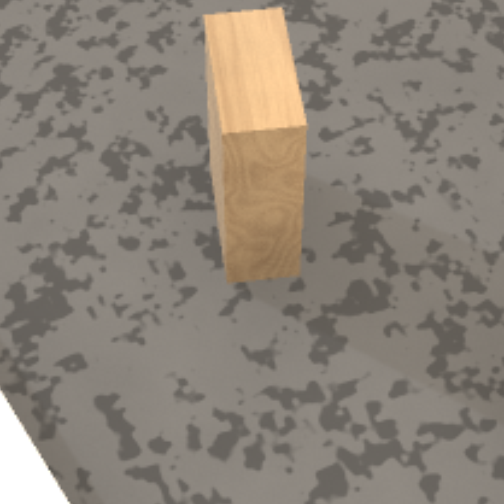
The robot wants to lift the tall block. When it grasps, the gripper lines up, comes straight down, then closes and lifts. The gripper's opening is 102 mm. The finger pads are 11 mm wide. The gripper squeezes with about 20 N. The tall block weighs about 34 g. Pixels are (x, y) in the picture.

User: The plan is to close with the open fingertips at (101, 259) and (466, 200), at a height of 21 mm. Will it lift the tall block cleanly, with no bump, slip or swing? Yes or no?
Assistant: Yes
